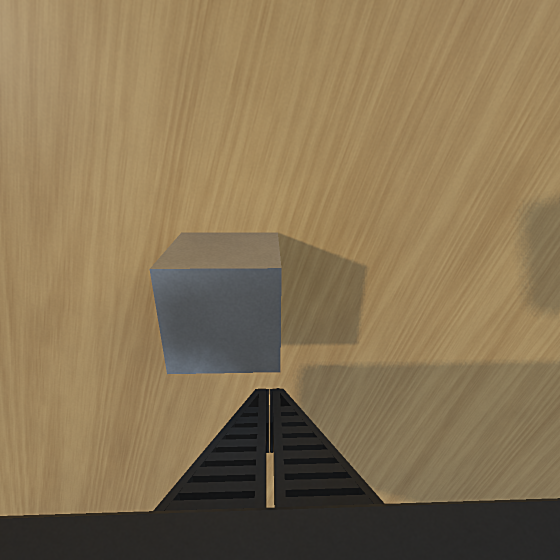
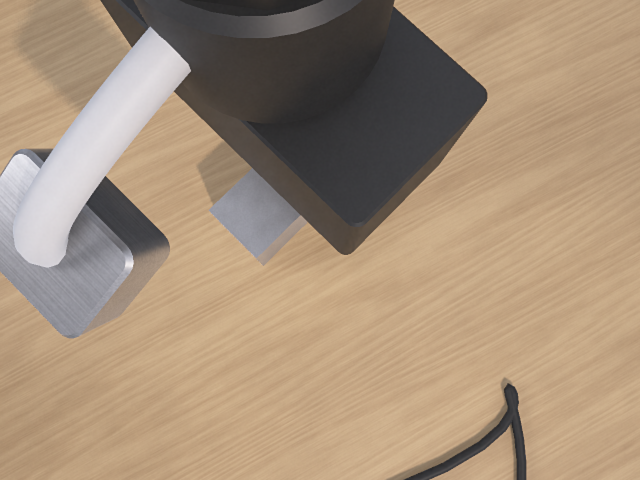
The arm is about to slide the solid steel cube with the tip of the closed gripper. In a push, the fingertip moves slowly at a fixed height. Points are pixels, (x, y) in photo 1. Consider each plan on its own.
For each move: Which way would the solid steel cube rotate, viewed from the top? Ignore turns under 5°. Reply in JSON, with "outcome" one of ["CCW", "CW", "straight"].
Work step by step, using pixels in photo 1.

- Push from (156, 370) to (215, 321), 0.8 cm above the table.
Center of mass: (227, 297)
Looking along the push, its line passes 0.7 cm right of the center of mass.
The fingertip meets that side 48° from head-on, so it slides along it, and the force ends up near the center of mass.
Answer: {"outcome": "straight"}

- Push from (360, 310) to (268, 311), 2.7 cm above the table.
Center of mass: (227, 297)
The line of the push goes through the center of mass.
That leaves almost no lever to turn it.
Answer: {"outcome": "straight"}

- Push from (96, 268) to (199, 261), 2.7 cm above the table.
Center of mass: (227, 297)
Looking along the push, its line passes 1.7 cm left of the center of mass.
Pushing on the left turns it clockwise.
Answer: {"outcome": "CW"}

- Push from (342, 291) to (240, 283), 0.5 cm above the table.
Center of mass: (227, 297)
The line of the push goes through the center of mass.
That leaves almost no lever to turn it.
Answer: {"outcome": "straight"}

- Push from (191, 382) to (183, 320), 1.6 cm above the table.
Center of mass: (227, 297)
Looking along the push, its line passes 1.5 cm left of the center of mass.
Pushing on the left turns it clockwise.
Answer: {"outcome": "CW"}
